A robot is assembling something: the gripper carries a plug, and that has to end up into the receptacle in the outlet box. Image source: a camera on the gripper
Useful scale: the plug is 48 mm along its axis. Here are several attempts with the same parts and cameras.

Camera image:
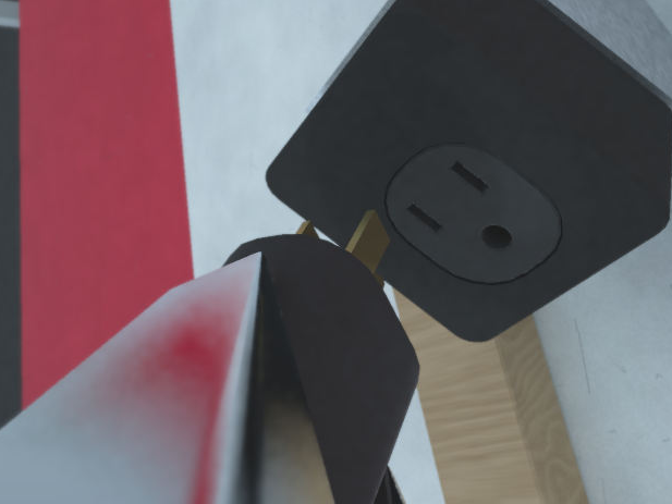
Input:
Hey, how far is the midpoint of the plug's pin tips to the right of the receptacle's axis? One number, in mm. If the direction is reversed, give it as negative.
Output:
-14.4
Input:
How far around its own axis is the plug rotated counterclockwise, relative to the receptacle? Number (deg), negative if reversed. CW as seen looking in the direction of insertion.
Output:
-31
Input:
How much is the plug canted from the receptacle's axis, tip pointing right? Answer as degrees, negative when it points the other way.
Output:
0
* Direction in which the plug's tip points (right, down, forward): [0.40, -0.57, 0.72]

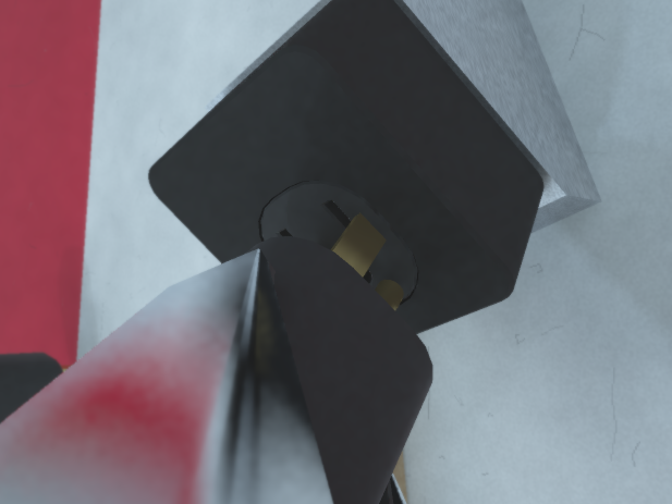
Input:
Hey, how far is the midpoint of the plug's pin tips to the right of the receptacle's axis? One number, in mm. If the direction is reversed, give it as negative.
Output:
5.9
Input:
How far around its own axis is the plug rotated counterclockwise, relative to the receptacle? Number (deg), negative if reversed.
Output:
5
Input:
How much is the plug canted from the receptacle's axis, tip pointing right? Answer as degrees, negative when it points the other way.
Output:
3
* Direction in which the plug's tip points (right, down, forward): [0.45, -0.51, 0.73]

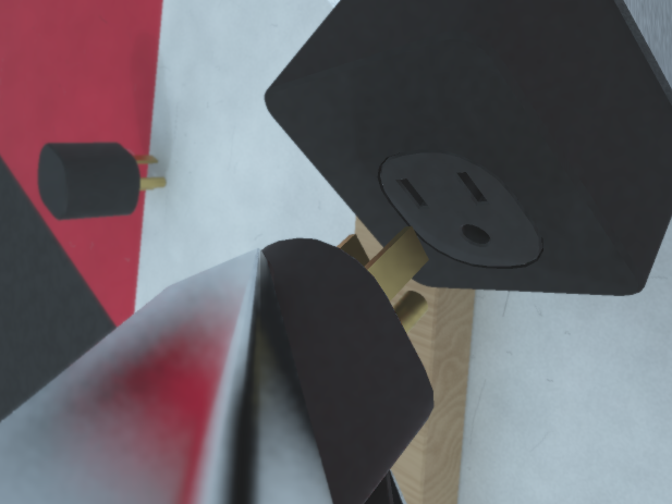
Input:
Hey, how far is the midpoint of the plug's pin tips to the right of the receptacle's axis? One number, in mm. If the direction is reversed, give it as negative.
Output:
-2.9
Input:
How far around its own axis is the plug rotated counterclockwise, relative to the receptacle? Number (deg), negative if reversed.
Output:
2
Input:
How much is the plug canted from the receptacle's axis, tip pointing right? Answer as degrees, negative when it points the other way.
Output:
10
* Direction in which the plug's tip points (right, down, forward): [0.63, -0.49, 0.60]
